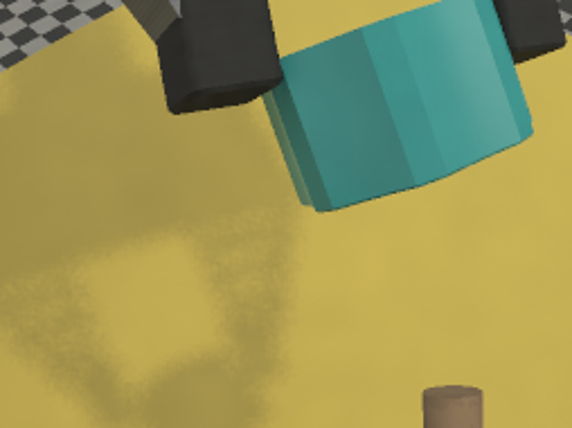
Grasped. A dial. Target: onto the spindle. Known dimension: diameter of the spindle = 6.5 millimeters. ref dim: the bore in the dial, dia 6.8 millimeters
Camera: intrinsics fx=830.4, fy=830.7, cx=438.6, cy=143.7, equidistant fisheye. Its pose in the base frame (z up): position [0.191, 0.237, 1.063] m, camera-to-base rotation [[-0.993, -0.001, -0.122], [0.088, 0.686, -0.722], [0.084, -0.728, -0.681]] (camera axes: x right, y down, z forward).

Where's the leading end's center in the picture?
(419, 166)
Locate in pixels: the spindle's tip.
(452, 391)
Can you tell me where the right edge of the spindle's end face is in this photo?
(482, 391)
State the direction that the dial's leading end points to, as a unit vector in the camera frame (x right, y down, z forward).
[0.33, 0.94, 0.12]
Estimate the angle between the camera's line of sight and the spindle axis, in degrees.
77.2
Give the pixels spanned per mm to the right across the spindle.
9.3
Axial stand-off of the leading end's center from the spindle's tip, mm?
25 mm
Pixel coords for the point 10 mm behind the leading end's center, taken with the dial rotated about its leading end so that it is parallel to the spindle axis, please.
(419, 77)
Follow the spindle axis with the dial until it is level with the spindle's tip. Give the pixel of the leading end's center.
(421, 383)
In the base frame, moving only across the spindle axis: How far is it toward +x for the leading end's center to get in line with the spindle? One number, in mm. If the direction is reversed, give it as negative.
-3
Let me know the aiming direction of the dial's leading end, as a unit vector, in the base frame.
[-0.34, 0.59, -0.74]
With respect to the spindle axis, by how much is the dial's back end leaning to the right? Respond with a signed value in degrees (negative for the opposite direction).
-18.7
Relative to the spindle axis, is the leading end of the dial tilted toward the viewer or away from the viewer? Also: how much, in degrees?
11.4° away
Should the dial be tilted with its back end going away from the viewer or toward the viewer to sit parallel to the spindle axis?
away
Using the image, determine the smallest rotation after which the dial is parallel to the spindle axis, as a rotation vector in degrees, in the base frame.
[9, -13, -15]
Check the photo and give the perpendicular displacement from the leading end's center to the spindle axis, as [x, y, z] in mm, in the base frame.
[-2.8, 3.2, 3.5]
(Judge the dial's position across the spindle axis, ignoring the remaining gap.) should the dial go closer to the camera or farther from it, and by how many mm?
closer to the camera, 4 mm
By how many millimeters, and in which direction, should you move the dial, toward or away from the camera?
4 mm toward the camera
